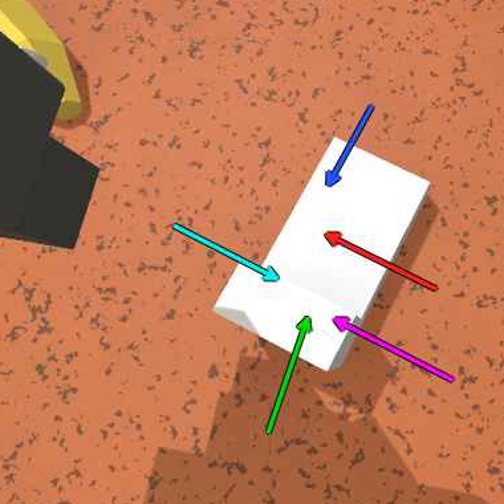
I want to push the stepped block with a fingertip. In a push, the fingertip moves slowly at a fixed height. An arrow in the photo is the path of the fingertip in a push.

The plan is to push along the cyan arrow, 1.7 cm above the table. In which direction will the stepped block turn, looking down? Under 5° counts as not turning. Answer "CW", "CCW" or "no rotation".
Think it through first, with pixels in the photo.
The push goes from (175, 226) to (276, 278).
In the photo, it goes mostly right.
The center of mass is at (326, 265).
The push's line passes below the center of mass.
Pushing right, below the center of mass, turns it counterclockwise.
Answer: CCW
